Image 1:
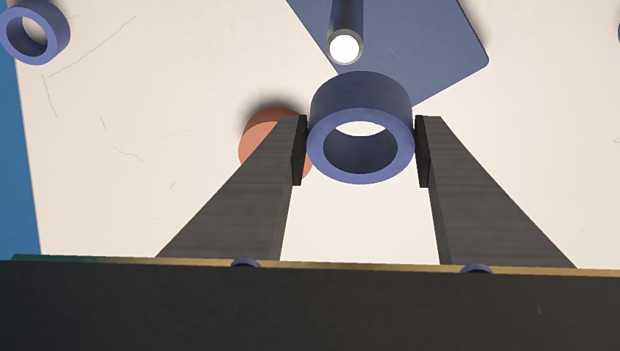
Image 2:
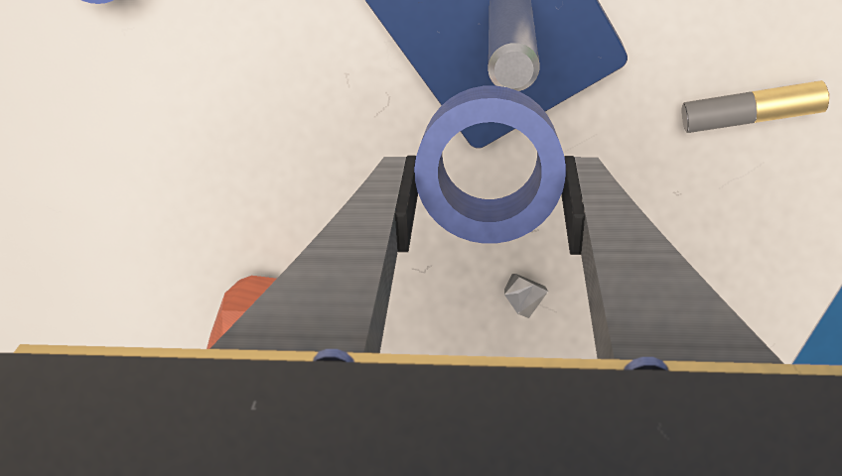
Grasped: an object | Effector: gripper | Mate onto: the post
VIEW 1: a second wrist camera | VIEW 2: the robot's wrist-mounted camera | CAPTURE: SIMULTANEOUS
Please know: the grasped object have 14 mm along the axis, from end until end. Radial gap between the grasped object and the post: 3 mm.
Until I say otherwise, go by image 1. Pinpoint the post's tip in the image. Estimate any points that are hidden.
x=344, y=49
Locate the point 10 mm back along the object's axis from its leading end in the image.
x=360, y=136
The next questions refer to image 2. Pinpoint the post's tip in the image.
x=513, y=70
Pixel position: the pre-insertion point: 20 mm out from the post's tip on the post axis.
x=515, y=103
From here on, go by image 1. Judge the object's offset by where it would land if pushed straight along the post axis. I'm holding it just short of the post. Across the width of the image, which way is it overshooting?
To the right.
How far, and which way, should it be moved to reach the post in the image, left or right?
5.8 mm left
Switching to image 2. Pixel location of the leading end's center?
x=489, y=154
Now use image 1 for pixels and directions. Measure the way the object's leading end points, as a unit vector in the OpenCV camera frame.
[0.07, -0.74, 0.67]
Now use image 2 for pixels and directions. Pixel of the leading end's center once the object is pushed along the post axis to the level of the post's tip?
x=490, y=69
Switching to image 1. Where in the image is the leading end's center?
x=360, y=111
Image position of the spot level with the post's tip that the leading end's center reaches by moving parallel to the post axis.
x=361, y=49
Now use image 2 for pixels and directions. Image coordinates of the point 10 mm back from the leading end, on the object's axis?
x=489, y=167
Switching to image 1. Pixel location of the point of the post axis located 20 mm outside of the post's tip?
x=342, y=73
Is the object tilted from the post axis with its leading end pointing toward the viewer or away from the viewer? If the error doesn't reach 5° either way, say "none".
Toward
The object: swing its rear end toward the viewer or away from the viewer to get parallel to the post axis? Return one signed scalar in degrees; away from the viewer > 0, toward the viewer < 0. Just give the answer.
-14
